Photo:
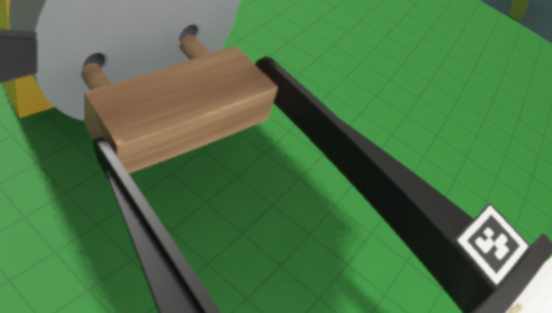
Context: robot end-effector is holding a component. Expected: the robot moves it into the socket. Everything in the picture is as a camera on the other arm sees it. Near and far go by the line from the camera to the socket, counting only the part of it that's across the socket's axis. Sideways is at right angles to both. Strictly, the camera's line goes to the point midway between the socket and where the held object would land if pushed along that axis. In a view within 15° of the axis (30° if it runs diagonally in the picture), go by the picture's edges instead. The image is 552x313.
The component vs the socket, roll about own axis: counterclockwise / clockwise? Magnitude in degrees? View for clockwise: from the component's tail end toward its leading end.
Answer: counterclockwise, 0.7 degrees

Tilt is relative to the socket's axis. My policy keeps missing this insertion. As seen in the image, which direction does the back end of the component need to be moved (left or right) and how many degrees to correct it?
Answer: Right, 1.6 degrees

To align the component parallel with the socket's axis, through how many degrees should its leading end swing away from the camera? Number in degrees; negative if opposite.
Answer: -1.4

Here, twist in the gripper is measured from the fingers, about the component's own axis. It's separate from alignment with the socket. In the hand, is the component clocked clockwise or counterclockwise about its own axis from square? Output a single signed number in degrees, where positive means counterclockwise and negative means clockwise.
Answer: -7.8
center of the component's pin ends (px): x=140, y=56
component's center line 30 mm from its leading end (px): x=186, y=113
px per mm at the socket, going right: 3.0
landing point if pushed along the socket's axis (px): x=138, y=54
